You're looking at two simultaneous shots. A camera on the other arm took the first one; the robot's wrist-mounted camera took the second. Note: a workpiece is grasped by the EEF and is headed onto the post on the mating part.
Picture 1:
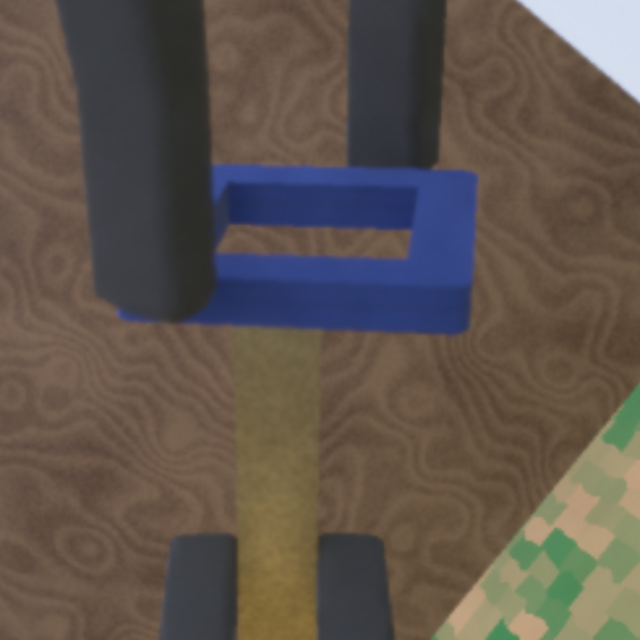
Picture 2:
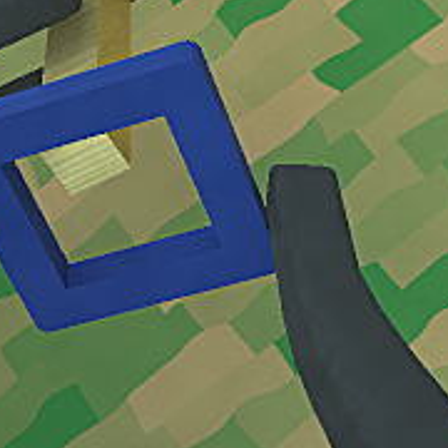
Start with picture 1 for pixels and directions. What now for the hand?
Twist the workpiece 9 degrees anticlockwise, as seen from its tail end. Then slide it straight on.
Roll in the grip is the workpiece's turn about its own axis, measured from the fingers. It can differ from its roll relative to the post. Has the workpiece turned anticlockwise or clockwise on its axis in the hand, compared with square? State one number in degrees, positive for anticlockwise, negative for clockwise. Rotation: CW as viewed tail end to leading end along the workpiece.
22
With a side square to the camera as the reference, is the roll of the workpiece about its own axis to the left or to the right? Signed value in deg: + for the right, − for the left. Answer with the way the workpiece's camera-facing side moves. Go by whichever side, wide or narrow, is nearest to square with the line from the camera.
-7
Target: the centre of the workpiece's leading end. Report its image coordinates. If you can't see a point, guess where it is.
(310, 262)
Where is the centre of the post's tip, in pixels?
(276, 296)
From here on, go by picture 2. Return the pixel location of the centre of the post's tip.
(83, 158)
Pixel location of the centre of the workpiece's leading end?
(114, 182)
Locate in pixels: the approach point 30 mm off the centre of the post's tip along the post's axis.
(72, 348)
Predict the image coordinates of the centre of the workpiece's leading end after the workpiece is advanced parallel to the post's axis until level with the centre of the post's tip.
(114, 169)
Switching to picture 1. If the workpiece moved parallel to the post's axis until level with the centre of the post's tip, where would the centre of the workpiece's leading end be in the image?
(310, 287)
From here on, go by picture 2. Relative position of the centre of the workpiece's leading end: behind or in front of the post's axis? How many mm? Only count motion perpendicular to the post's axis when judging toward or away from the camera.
2 mm behind
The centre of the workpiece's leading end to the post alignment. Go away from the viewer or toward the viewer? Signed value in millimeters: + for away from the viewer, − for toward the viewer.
-2
